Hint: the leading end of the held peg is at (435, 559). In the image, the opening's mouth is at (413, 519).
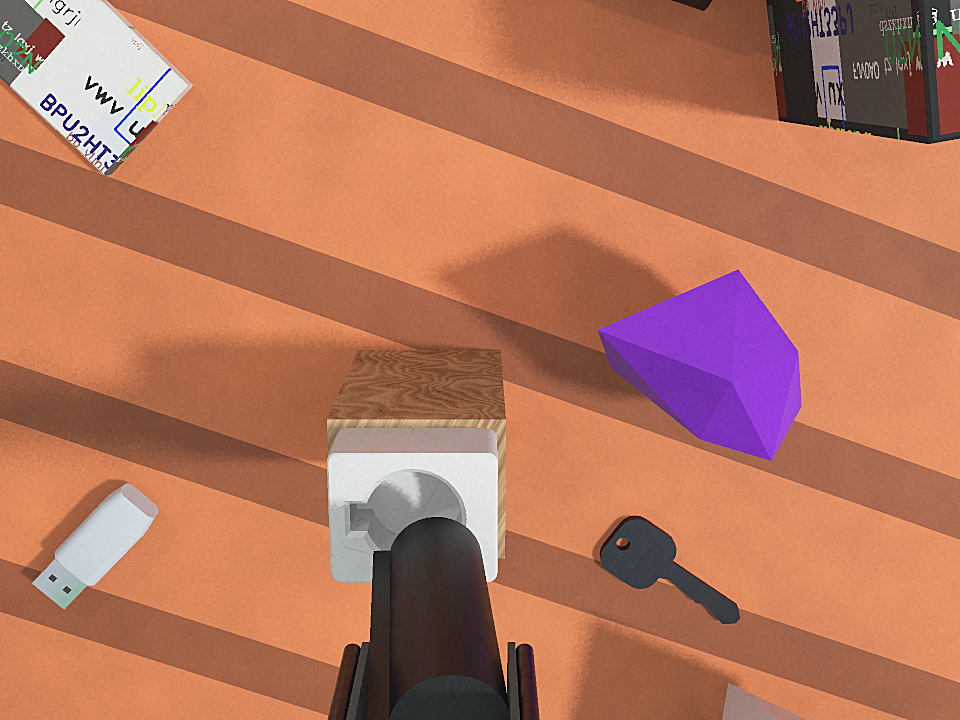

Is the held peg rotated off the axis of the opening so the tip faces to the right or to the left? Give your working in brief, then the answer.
Tip at (435, 559)
50 mm back along its center line: (447, 695)
If it were straight, that would be at (423, 693)
The difference has a component of 23.9 px to the right
At about 6.15 px/mm, that's 23.9 / 6.15 = 3.9 mm
Its rear end leans asin(3.9 / 50) = 4° that way, so its tip points to the left
Answer: Left

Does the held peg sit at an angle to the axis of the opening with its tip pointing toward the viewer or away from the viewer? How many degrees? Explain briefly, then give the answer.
Tip at (435, 559)
50 mm back along its center line: (447, 695)
If it were straight, that would be at (423, 693)
The difference has a component of 0.2 px away from the viewer
At about 5.46 px/mm, that's 0.2 / 5.46 = 0.0 mm
Its rear end leans asin(0.0 / 50) = 0° that way
Answer: 0°

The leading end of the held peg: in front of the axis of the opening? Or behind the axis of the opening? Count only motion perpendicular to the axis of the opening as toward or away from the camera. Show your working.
Tip at (435, 559), opening at (413, 519)
Gap along the axis ≈ 5.2 mm
Pushed straight in, it lands at (436, 549)
Its miss has a component of 27.1 px away from the viewer
Scale that way ≈ 4.38 px/mm
Offset = 27.1 / 4.38 = 6.2 mm
Answer: Behind

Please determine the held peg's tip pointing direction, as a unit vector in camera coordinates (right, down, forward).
[-0.08, -0.26, 0.96]

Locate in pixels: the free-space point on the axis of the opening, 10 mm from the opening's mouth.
(410, 539)
